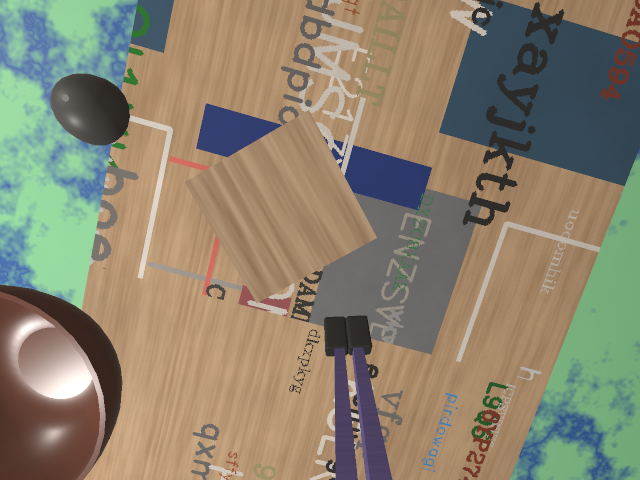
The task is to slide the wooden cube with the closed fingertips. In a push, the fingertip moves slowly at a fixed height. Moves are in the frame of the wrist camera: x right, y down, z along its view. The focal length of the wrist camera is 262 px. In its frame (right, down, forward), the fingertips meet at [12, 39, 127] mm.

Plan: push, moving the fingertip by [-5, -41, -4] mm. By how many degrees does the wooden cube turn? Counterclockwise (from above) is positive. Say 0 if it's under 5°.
12
